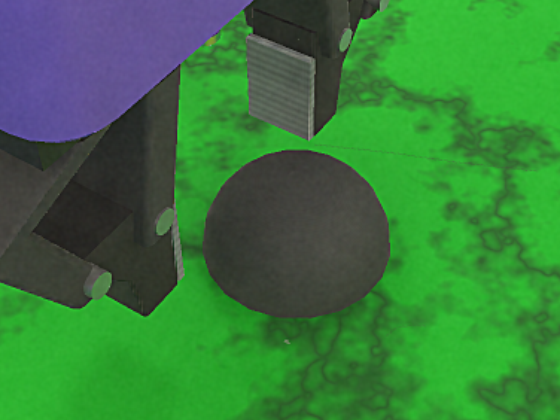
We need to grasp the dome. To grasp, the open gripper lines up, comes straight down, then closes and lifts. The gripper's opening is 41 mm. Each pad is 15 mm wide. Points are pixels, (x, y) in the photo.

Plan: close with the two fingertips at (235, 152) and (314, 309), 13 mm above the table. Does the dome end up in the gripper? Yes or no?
No
